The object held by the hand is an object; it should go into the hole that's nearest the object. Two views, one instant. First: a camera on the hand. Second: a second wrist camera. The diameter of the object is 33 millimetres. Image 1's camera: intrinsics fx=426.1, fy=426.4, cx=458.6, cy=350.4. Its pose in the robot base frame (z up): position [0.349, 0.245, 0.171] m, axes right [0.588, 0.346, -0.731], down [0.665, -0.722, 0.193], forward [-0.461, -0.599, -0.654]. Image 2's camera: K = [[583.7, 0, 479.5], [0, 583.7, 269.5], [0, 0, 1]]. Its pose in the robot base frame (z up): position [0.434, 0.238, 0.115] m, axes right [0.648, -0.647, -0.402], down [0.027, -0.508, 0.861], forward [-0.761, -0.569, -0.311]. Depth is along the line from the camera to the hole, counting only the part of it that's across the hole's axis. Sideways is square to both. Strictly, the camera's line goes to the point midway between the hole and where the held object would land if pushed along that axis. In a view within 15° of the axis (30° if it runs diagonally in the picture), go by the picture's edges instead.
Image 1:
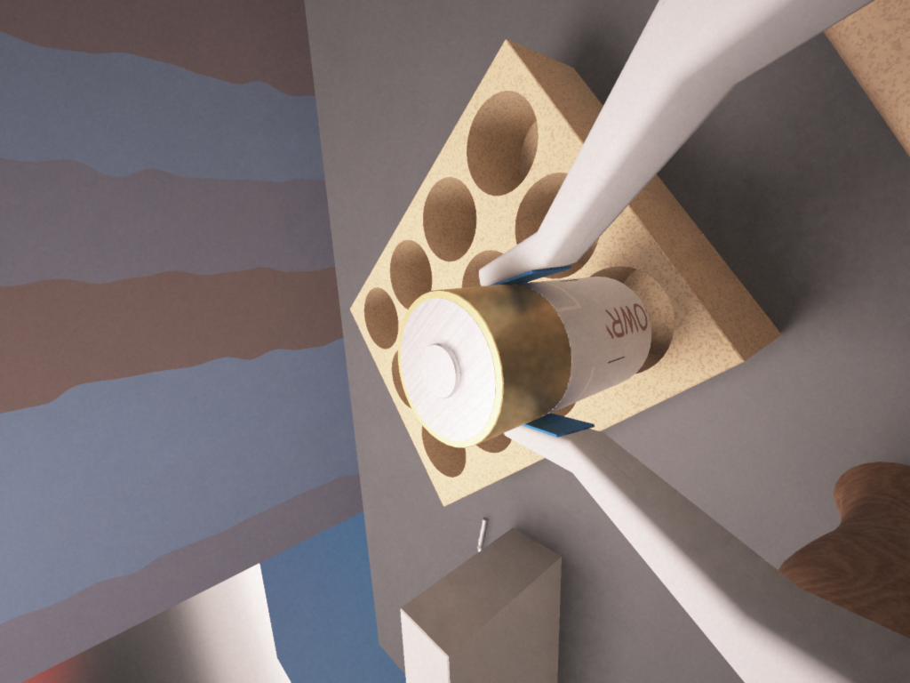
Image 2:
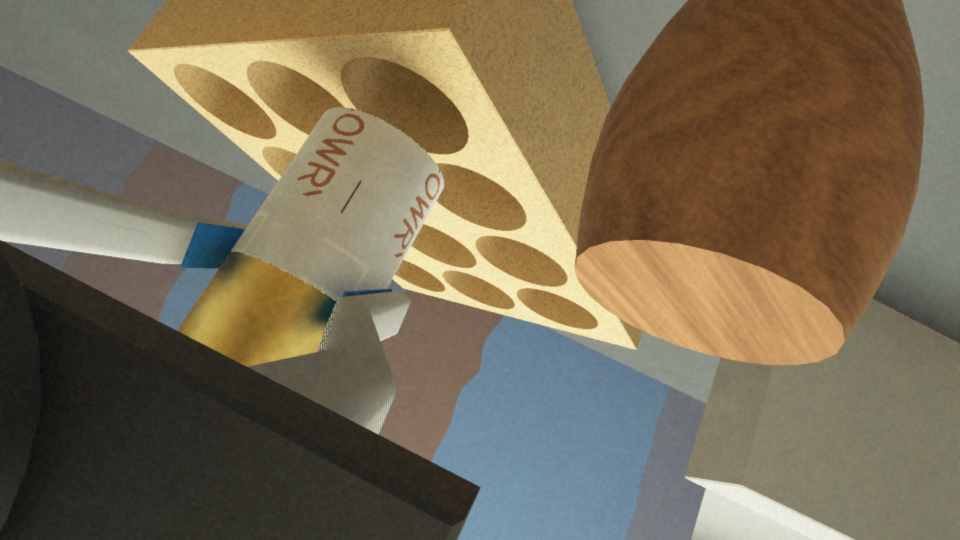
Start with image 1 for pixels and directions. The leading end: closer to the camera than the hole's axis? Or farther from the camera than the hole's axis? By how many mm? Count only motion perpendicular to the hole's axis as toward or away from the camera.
0.1 mm closer
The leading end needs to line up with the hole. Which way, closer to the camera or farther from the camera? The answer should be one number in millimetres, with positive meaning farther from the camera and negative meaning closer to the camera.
0.1
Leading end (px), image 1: (597, 332)
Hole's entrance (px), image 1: (617, 321)
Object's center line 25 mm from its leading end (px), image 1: (547, 344)
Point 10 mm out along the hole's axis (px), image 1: (601, 326)
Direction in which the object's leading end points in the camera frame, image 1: [0.74, -0.16, 0.66]
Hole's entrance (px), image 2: (404, 110)
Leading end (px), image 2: (384, 153)
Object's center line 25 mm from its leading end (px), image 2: (331, 239)
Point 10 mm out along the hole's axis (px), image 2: (386, 141)
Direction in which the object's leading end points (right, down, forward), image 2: [0.43, -0.85, 0.31]
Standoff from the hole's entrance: 13.4 mm
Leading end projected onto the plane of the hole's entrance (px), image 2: (408, 110)
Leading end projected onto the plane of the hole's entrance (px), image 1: (618, 325)
